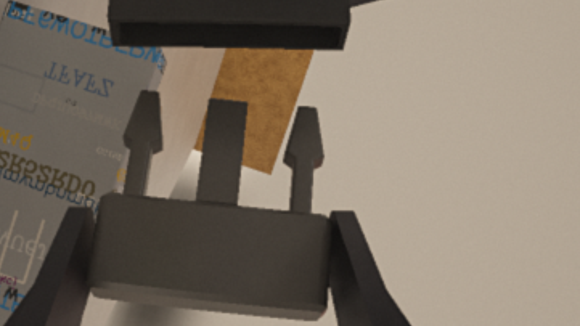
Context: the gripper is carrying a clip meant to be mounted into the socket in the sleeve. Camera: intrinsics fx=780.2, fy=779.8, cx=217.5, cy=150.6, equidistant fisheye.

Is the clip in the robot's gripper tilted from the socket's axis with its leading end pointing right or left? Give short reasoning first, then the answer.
Leading end at (228, 105)
30 mm back along its center line: (210, 257)
If it were straight, that would be at (227, 258)
The difference has a component of 16.7 px left
At about 5.84 px/mm, that's 16.7 / 5.84 = 2.9 mm
Its rear end leans asin(2.9 / 30) = 6° that way, so its leading end points right
Final answer: Right
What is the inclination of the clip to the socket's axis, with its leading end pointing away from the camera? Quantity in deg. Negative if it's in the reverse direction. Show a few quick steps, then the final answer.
If it were straight, the clip would be seen about 60° from end-on
It's seen about 60° from end-on
Its rear end leans 60 - 60 = 0°
Final answer: 0
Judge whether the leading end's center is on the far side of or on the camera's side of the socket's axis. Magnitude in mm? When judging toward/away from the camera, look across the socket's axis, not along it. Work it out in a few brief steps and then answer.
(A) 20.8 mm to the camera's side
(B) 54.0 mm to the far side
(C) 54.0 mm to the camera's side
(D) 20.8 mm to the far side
Leading end at (228, 105), socket at (228, 34)
Gap along the axis ≈ 1.7 mm
Pushed straight in, it lands at (228, 97)
Its miss has a component of 62.9 px away from the camera
Scale that way ≈ 3.02 px/mm
Offset = 62.9 / 3.02 = 20.8 mm
Final answer: D
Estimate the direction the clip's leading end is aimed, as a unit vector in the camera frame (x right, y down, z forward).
[0.11, -0.89, 0.44]
